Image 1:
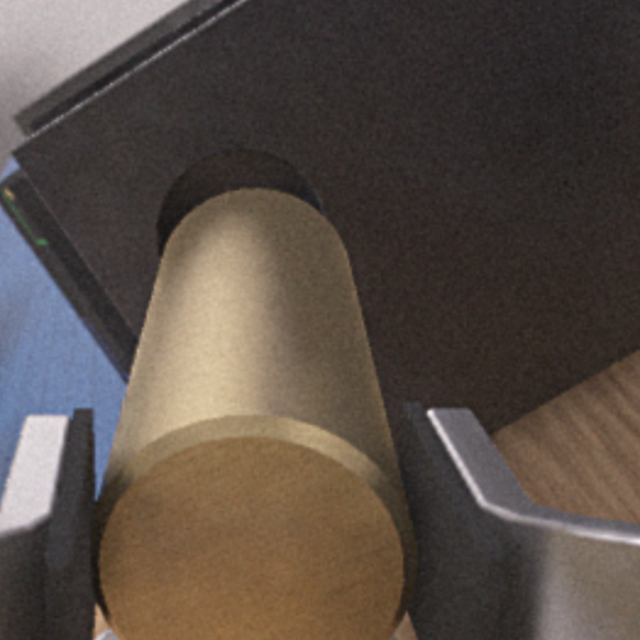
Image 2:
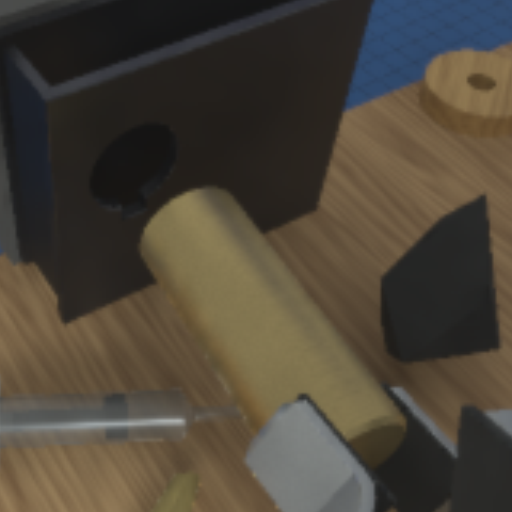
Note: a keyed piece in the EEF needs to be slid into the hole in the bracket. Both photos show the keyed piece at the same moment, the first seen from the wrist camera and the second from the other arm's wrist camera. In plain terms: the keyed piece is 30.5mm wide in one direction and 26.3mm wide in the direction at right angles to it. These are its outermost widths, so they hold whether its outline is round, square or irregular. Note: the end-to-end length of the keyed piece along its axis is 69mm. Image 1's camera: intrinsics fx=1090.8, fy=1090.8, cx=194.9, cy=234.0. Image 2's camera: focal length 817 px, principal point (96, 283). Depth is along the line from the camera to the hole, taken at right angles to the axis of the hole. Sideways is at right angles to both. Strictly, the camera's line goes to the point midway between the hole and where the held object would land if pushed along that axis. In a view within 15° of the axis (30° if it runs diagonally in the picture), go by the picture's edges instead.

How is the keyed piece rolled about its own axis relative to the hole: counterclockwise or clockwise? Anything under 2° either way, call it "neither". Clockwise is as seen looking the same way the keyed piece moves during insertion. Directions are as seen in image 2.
Clockwise
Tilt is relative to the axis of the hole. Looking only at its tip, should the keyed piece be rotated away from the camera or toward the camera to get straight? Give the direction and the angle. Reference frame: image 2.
Toward the camera, 3°
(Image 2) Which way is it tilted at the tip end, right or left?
right
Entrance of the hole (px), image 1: (241, 233)
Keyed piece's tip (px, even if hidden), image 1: (254, 277)
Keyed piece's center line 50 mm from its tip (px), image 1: (252, 454)
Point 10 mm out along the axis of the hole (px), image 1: (246, 250)
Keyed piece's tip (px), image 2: (186, 226)
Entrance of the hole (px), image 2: (135, 167)
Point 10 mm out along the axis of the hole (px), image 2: (155, 191)
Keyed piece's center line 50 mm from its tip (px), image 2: (298, 386)
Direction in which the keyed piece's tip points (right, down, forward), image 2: [-0.40, -0.70, 0.59]
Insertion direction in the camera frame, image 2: [-0.49, -0.67, 0.56]
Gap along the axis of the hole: 24 mm
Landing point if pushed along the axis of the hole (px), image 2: (135, 167)
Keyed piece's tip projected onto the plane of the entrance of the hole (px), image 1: (242, 233)
